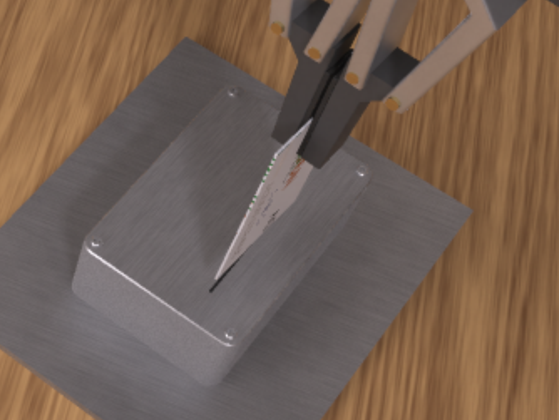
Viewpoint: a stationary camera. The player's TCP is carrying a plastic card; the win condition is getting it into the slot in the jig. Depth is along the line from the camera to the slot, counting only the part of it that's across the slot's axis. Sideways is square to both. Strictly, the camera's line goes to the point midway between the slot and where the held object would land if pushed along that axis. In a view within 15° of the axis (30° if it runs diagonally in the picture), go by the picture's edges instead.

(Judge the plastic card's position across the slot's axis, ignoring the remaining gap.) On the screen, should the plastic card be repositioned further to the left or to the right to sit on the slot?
It should be repositioned further to the left.
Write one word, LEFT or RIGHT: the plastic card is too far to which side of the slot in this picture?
RIGHT
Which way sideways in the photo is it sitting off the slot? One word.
right
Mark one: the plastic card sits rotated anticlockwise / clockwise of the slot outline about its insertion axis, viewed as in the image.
clockwise
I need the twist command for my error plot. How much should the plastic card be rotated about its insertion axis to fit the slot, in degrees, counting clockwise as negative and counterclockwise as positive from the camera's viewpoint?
4°
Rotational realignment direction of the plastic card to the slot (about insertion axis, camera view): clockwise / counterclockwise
counterclockwise
